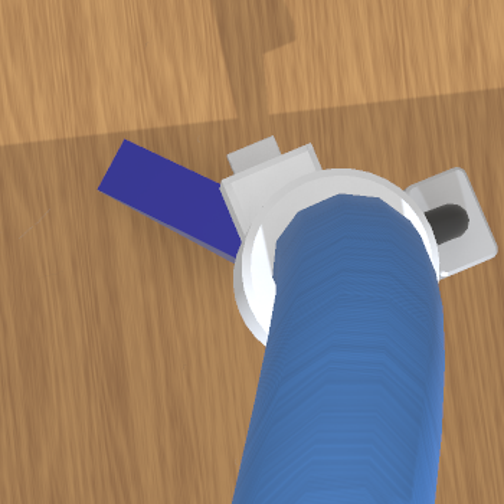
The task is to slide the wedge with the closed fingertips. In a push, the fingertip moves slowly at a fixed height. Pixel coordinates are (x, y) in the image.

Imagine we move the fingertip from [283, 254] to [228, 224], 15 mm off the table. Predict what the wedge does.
It slides along with almost no turn.
